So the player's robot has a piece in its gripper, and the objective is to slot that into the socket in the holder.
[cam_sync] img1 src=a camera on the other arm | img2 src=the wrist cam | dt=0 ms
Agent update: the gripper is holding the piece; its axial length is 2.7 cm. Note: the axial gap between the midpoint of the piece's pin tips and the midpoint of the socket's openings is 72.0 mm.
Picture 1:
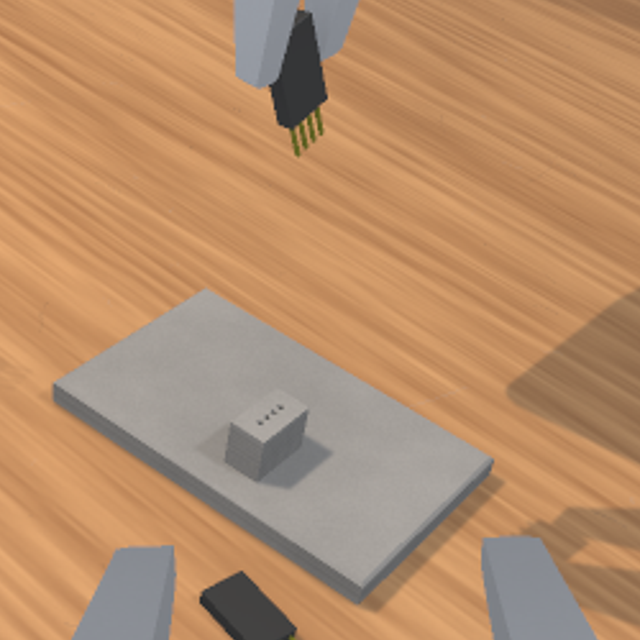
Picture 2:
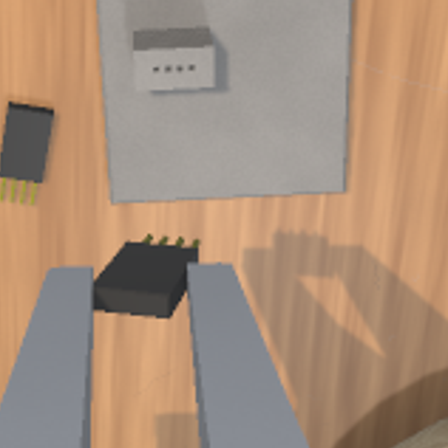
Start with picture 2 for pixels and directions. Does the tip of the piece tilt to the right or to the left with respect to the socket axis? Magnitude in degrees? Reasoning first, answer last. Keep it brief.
Tip at (173, 238)
20 mm back along its center line: (141, 285)
If it were straight, that would be at (180, 312)
The difference has a component of 35.3 px to the left
At about 7.13 px/mm, that's 35.3 / 7.13 = 5.0 mm
Its rear end leans asin(5.0 / 20) = 14° that way, so its tip points to the right
Answer: Right, 14°
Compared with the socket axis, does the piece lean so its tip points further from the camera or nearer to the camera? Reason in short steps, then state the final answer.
Tip at (173, 238)
20 mm back along its center line: (141, 285)
If it were straight, that would be at (180, 312)
The difference has a component of 26.3 px nearer to the camera
At about 5.93 px/mm, that's 26.3 / 5.93 = 4.4 mm
Its rear end leans asin(4.4 / 20) = 13° that way, so its tip points further from the camera
Answer: Further
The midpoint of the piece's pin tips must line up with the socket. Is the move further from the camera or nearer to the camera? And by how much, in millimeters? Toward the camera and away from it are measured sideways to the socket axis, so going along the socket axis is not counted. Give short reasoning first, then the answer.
Picture 2: tip at (173, 238), socket at (174, 69)
Picture 1: tip at (309, 144), socket at (270, 414)
Let g be the gap along the axis, d the offset away from picture 2's camera, and s the offset to the right in picture 2
s ≈ -3.1 mm
In picture 2 it looks 26.6 mm out along the axis: 0.38 g + 0.92 d + 0.02 s = 26.6
In picture 1 it looks 52.9 mm out along the axis: 0.76 g - 0.3 d + 0.58 s = 52.9
Solving: g = 71.7 mm, d = -0.6 mm
Answer: Further, 0.6 mm
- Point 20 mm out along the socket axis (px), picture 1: (283, 346)
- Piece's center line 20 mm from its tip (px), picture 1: (291, 56)
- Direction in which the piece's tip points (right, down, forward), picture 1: [0.17, 0.71, 0.68]
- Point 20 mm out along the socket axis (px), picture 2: (178, 106)
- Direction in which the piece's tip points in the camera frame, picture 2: [0.27, -0.22, 0.94]
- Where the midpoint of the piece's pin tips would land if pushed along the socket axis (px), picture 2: (159, 66)
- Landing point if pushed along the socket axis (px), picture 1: (259, 419)
